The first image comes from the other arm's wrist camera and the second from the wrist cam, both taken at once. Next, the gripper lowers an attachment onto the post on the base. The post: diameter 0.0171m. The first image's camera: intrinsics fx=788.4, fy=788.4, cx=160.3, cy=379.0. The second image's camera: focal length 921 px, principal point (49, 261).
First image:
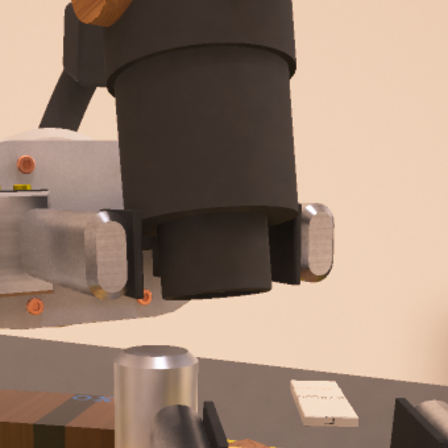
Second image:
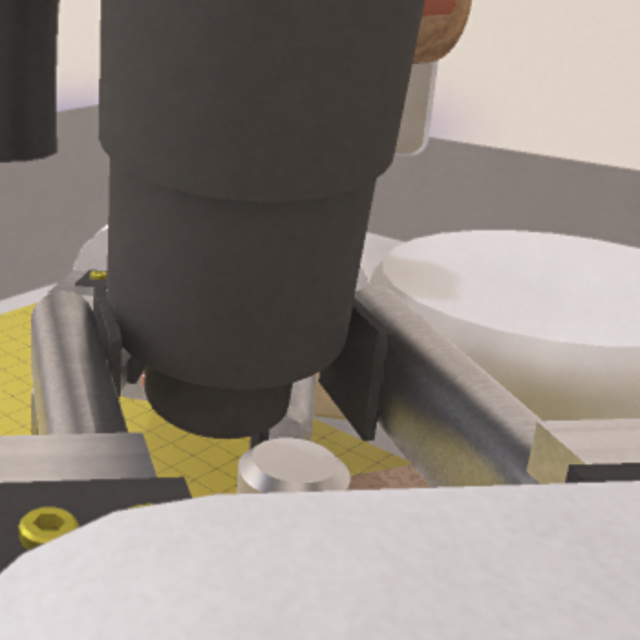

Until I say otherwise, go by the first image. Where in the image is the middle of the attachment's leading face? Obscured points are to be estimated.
(216, 295)
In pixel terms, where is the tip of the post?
(156, 350)
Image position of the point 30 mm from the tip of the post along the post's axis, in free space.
(156, 199)
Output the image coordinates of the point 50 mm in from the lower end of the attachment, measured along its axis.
(198, 45)
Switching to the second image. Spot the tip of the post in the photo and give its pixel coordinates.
(294, 459)
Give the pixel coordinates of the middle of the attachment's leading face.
(216, 391)
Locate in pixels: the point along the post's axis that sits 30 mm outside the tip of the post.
(307, 281)
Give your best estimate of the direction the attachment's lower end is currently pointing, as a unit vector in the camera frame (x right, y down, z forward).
[0.01, 0.86, 0.52]
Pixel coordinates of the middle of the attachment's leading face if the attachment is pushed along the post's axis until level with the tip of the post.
(213, 453)
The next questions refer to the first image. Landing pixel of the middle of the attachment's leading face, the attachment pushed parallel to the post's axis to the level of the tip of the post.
(215, 348)
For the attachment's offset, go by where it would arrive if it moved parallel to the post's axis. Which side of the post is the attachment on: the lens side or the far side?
the far side
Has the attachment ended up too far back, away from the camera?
Yes
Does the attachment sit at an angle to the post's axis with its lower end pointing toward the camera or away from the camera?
Toward
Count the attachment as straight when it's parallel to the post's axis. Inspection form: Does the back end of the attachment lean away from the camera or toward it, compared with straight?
The back end leans 10° away from the camera.
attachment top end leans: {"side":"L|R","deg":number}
{"side":"L","deg":5}
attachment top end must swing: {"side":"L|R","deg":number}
{"side":"R","deg":5}
